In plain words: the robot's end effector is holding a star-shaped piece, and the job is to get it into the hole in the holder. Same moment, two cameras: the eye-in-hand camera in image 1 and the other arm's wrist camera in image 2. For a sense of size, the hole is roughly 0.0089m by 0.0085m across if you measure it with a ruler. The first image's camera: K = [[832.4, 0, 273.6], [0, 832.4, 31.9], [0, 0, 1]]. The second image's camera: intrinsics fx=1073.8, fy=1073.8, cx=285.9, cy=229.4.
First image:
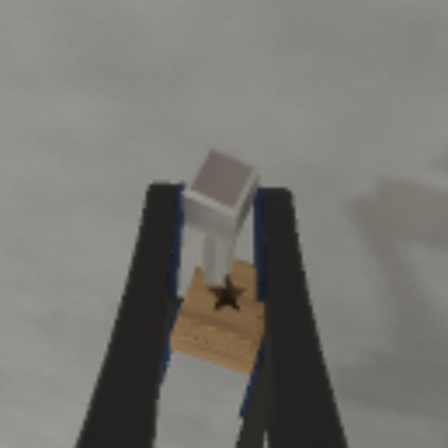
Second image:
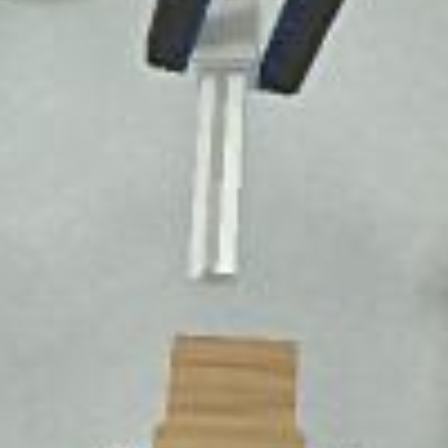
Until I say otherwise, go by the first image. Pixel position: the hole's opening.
x=227, y=293
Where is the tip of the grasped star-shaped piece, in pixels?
x=214, y=272
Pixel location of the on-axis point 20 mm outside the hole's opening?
x=231, y=264
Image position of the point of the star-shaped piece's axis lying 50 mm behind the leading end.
x=221, y=179
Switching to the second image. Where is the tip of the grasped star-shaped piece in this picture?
x=214, y=279
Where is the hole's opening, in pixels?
x=233, y=351
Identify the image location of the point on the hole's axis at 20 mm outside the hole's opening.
x=240, y=227
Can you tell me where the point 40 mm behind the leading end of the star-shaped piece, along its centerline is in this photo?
x=227, y=49
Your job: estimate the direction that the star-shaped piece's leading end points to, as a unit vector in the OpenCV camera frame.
[-0.03, 0.94, -0.34]
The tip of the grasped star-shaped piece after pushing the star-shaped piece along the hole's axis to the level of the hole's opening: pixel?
x=210, y=350
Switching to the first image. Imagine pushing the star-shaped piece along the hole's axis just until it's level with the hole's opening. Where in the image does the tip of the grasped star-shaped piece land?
x=213, y=288
